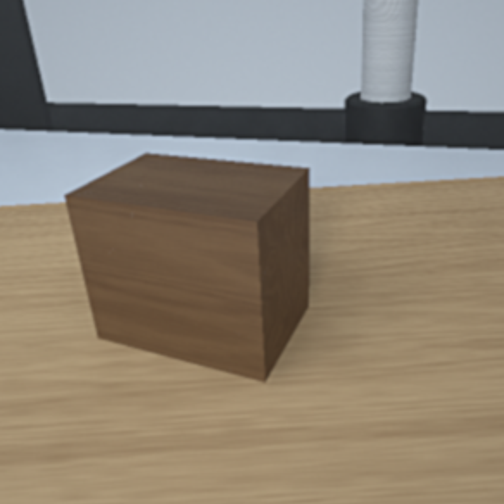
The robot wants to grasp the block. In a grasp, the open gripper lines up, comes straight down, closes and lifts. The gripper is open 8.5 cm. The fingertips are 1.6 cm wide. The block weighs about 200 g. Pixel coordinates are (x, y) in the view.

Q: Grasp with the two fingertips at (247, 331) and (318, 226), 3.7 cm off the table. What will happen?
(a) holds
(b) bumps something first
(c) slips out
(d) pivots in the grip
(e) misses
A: a
